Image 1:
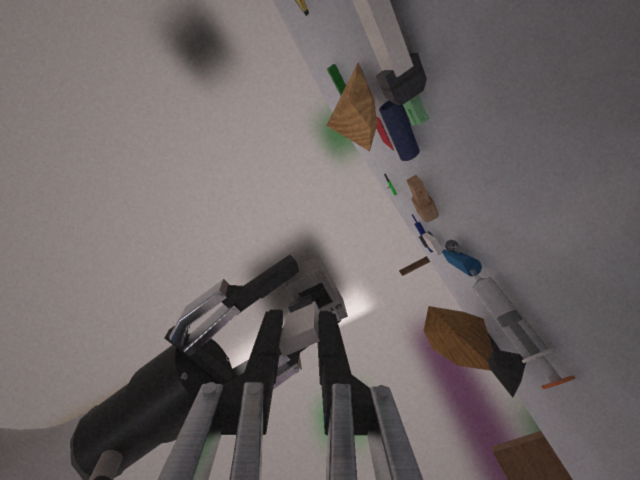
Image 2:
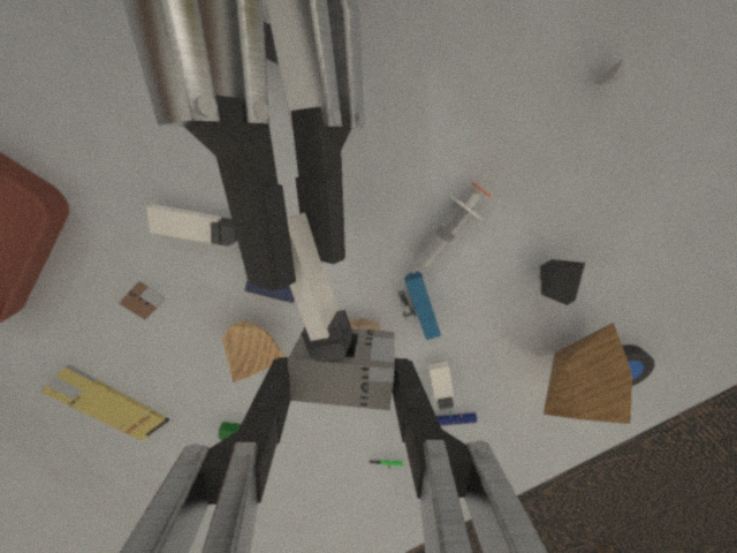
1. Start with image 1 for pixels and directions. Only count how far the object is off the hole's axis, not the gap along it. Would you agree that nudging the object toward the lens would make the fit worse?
No
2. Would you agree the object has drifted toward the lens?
No
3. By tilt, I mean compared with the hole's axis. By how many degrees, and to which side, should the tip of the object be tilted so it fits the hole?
3.0° to the left
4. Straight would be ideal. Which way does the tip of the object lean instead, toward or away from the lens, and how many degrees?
Away from the lens, 19.4°
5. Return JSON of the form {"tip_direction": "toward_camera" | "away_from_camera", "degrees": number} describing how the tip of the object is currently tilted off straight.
{"tip_direction": "away_from_camera", "degrees": 19.4}
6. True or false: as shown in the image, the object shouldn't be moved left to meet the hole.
True
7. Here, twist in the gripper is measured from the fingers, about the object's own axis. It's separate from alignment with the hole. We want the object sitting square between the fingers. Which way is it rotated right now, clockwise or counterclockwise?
Right now it's rotated counterclockwise, by 26.5°.
